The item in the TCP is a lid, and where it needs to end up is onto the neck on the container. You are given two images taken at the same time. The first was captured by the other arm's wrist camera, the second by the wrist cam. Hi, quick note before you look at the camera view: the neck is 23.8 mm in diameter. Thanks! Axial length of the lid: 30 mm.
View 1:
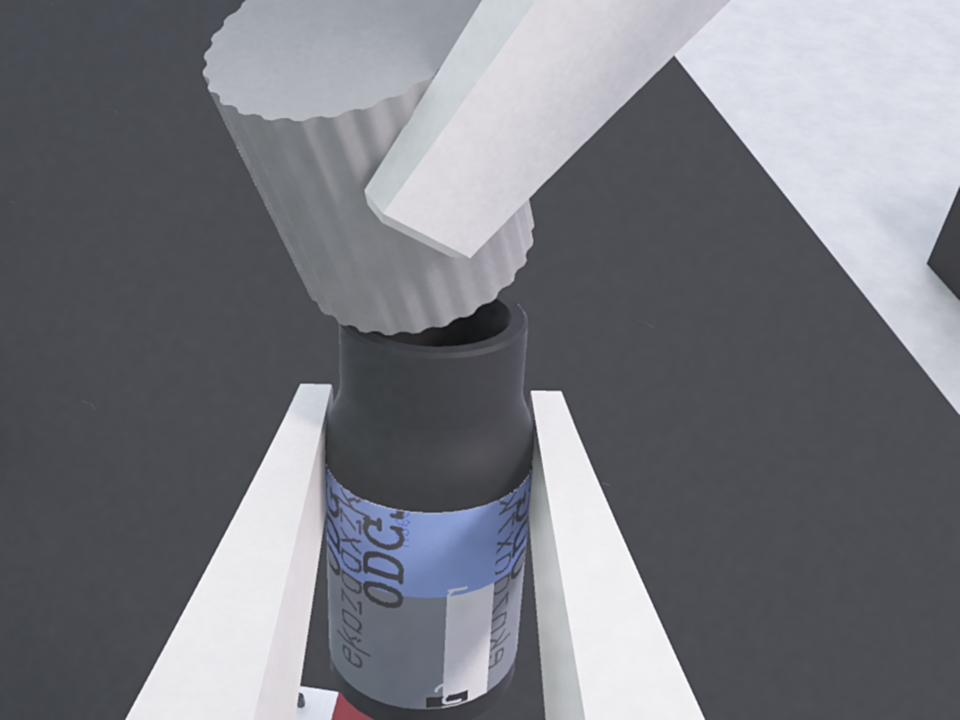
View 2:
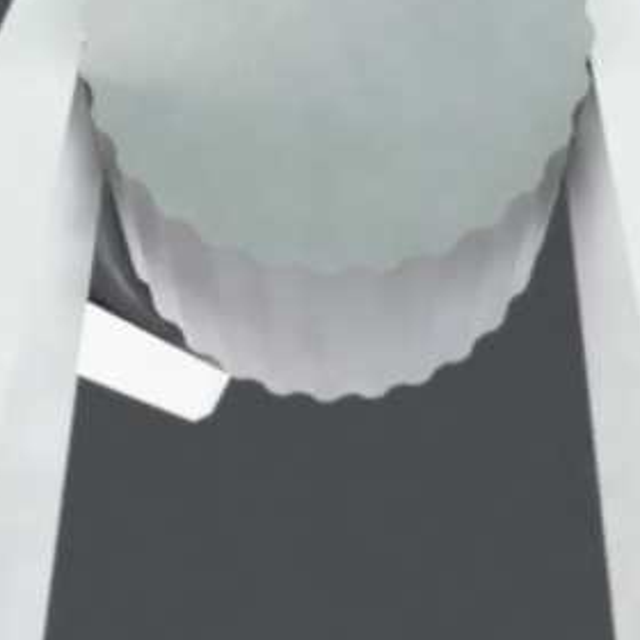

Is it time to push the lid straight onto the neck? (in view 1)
No. Swing the lid's tail end 14.8° right and 24.1° away from the camera, pivoting on its leading end. Shift the lid 2 mm right and 2 mm toward the camera. Then push it straight on.
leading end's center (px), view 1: (417, 243)
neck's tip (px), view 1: (434, 313)
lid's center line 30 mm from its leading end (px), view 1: (343, 31)
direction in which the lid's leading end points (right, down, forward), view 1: [0.19, 0.62, 0.76]
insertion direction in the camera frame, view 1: [-0.05, 0.89, 0.45]
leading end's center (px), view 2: (335, 189)
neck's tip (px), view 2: (268, 192)
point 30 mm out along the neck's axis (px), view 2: (378, 250)
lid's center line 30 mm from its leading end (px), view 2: (337, 26)
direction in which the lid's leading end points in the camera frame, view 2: [-0.05, 0.42, 0.91]
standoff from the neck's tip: 8 mm
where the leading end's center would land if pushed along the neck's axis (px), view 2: (307, 176)
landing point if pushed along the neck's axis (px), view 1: (415, 306)
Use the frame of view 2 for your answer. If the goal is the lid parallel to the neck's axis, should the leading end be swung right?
no
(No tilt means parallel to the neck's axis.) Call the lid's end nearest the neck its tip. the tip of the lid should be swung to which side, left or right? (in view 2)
left
